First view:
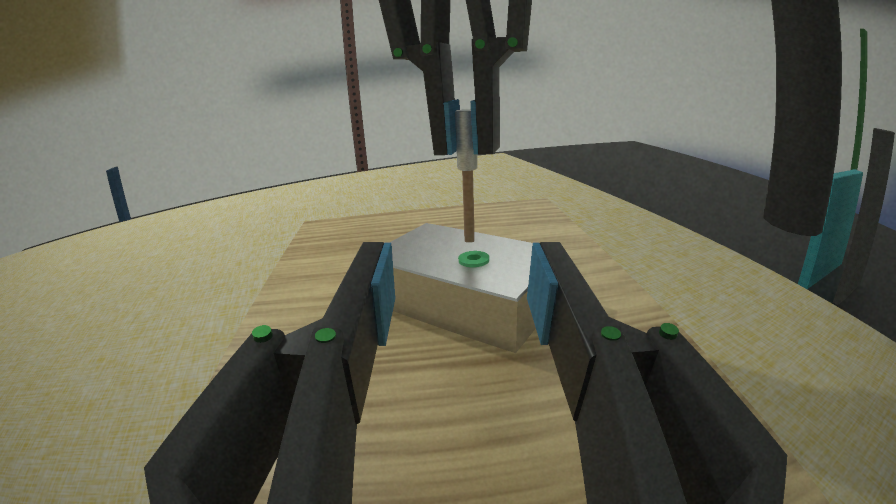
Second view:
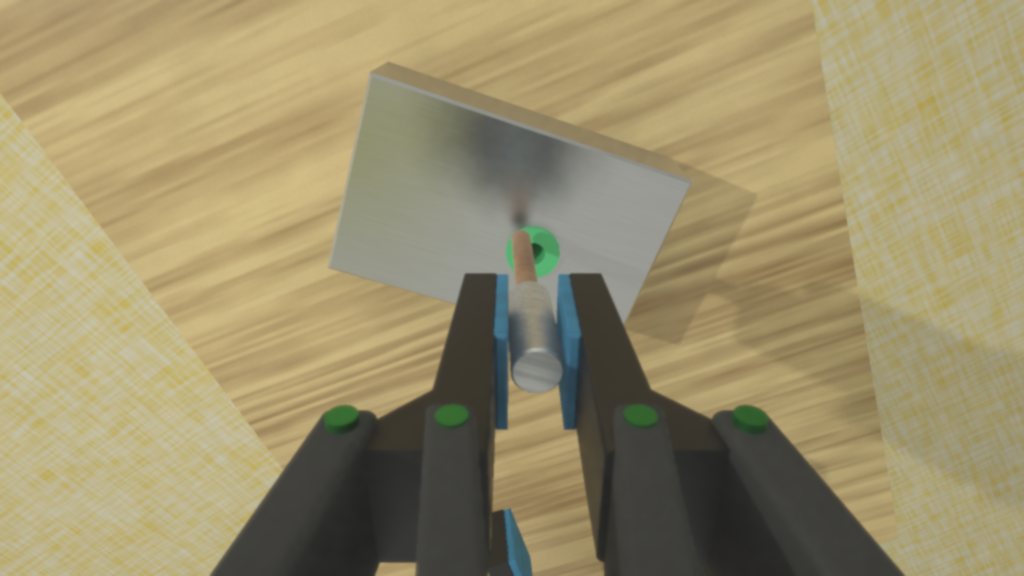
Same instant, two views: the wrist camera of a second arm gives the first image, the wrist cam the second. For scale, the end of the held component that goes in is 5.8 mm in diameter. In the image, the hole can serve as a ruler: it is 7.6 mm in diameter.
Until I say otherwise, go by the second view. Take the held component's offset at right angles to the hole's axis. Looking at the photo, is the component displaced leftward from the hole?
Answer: Yes

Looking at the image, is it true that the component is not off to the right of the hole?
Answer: Yes

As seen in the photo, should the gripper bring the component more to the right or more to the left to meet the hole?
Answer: It should bring it more to the right.

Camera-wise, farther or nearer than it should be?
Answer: Nearer

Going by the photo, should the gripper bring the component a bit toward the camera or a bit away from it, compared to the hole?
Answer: A bit away from the camera, 8.0 mm.

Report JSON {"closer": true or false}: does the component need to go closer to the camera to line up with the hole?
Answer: {"closer": false}
